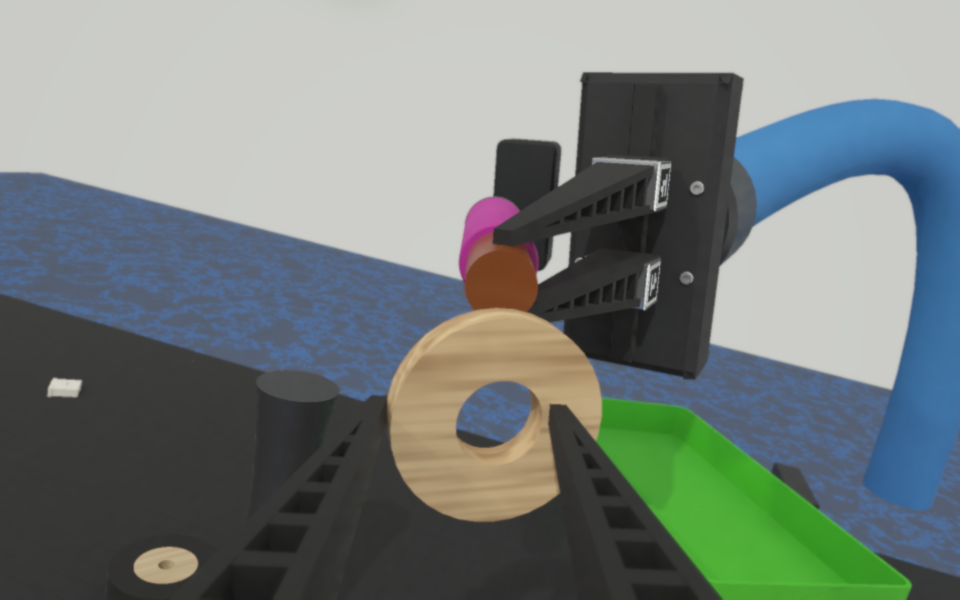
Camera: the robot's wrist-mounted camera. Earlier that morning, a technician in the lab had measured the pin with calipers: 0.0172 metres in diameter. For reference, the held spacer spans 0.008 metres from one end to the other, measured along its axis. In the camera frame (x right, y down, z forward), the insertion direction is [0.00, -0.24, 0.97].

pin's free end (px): (501, 286)
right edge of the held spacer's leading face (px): (587, 392)
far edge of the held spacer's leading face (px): (495, 500)
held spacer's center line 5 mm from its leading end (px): (495, 417)
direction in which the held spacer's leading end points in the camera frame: [-0.25, -0.25, 0.94]

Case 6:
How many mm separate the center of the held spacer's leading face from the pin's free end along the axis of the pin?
Unclear when looking along the axis: roughly 0 to 14 mm. A side view would settle it.
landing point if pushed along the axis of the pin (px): (489, 398)
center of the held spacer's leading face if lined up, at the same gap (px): (502, 292)

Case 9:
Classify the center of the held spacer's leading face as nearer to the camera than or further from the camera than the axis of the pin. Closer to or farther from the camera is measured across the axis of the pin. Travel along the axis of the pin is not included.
further

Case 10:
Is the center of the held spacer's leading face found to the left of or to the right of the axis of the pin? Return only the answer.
left

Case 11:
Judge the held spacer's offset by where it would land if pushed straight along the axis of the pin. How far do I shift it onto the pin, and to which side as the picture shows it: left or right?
4.3 mm to the right

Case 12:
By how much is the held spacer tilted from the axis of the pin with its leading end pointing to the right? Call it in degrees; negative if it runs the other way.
-15

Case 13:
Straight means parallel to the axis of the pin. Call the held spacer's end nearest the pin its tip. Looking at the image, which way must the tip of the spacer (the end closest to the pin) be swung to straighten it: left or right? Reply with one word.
right
